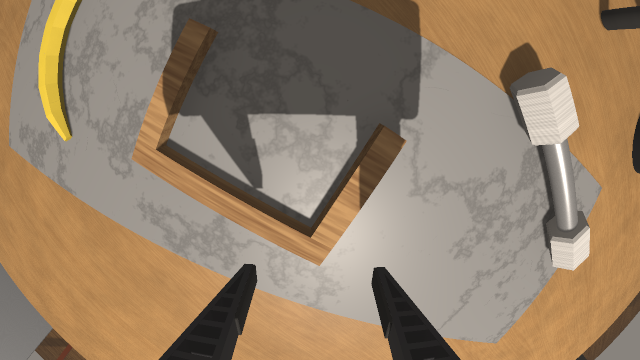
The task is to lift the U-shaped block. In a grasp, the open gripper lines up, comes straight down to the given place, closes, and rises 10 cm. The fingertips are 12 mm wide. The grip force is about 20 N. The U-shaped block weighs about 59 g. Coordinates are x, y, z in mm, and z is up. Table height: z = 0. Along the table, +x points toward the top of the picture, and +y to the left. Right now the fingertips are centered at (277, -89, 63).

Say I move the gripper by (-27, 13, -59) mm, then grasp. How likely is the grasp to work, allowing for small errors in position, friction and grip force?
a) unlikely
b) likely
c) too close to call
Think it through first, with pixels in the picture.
Open fingertips: (258, 254) and (340, 257)
Their height above the table: 4 mm
Way in: clear.
The fingers overlap it by 12 mm from their tips.
They meet a corner or a slope.
That's too steep for friction to hold.
Answer: a
